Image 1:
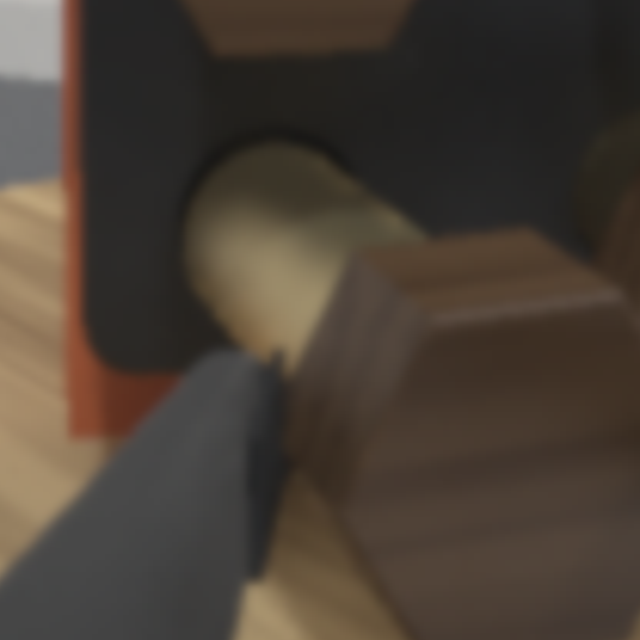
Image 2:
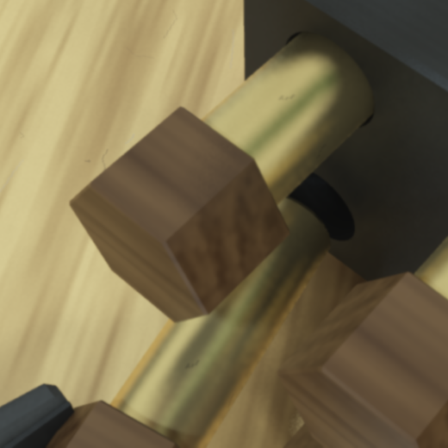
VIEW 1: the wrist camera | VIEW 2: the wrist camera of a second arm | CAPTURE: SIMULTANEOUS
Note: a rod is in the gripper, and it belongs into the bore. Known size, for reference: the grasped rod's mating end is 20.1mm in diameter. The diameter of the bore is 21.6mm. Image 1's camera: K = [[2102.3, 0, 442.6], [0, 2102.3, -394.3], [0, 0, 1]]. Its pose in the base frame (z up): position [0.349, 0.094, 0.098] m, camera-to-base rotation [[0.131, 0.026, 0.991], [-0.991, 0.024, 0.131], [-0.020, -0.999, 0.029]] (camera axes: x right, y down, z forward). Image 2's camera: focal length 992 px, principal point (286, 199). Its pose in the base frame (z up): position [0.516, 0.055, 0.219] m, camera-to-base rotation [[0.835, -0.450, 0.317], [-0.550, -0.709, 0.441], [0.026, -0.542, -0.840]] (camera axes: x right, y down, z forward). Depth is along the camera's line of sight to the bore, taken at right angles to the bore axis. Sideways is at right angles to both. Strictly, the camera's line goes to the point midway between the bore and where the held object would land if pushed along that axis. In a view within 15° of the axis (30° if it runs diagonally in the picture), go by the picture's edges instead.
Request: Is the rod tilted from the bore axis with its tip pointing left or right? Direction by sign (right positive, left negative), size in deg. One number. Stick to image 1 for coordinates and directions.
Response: -11

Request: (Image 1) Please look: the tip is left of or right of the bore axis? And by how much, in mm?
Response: Left, 0.9 mm

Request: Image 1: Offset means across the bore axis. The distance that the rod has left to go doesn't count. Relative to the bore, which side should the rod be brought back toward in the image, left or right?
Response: Right
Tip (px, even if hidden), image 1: (268, 232)
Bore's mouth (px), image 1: (272, 220)
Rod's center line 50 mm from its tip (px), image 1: (413, 370)
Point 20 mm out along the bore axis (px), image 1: (284, 268)
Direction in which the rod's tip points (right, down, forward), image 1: [-0.34, 0.03, 0.94]
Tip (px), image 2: (292, 220)
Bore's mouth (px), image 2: (316, 203)
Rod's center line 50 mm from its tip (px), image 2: (167, 411)
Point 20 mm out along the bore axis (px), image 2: (256, 263)
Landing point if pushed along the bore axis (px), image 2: (313, 200)
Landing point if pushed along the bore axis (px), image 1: (264, 216)

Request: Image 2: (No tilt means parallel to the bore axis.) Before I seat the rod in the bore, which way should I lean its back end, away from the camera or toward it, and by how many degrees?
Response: Away from the camera, by 4 degrees.
